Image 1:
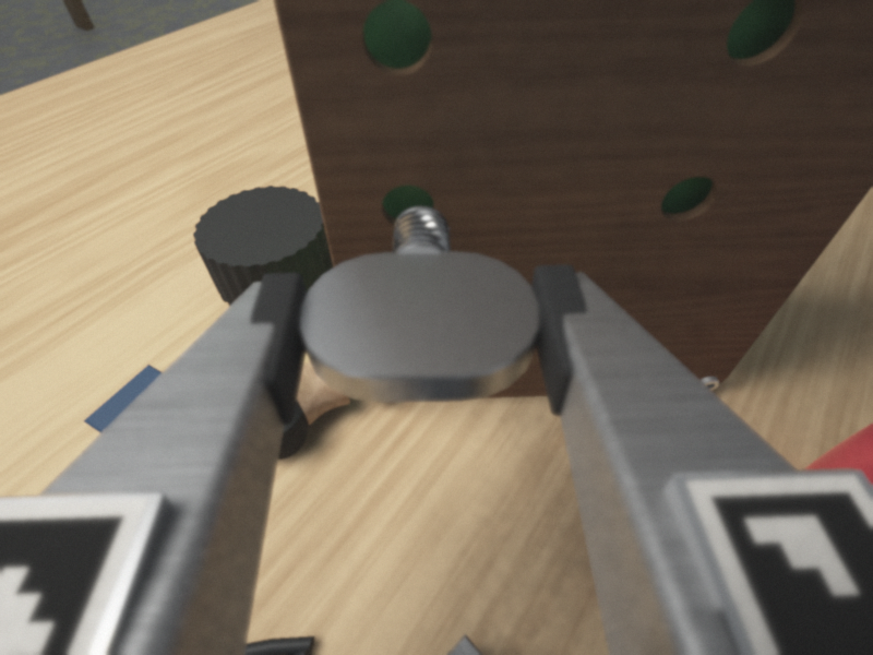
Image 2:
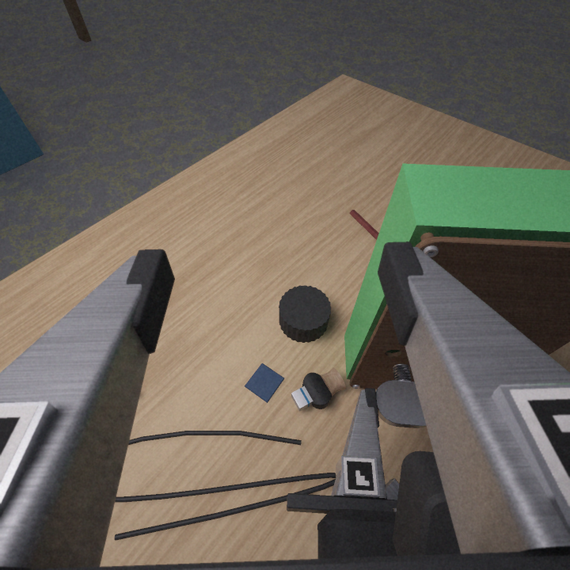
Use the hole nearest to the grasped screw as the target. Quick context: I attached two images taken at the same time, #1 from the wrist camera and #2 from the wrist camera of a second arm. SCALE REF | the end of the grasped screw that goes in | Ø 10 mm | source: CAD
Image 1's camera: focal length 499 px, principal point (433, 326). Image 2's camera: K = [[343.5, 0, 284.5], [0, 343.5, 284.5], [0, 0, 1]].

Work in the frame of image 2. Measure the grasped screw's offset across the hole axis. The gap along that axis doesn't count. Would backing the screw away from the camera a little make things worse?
No
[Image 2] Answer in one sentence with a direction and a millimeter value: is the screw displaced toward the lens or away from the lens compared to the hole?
It is displaced 1.9 mm toward the lens.
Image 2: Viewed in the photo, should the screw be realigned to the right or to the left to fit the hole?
Left
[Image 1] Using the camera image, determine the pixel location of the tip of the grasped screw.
(421, 227)
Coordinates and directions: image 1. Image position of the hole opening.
(408, 208)
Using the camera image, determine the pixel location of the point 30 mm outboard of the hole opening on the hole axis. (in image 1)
(407, 323)
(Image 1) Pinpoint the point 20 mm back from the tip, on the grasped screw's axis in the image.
(420, 310)
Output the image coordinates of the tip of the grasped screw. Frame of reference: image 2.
(401, 366)
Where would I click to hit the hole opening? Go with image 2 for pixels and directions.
(393, 353)
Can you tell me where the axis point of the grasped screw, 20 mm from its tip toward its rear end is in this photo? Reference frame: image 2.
(405, 400)
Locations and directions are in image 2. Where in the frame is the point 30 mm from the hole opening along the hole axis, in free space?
(399, 401)
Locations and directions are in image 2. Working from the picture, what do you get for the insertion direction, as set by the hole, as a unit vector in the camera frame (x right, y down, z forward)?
[0.05, -0.82, 0.57]
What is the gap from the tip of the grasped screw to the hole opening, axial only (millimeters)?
9.9
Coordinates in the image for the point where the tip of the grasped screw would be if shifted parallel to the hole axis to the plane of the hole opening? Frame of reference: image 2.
(398, 351)
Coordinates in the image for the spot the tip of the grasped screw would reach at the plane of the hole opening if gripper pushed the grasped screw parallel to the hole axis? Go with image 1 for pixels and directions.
(421, 195)
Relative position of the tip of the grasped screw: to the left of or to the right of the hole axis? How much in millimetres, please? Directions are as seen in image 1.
2.5 mm right
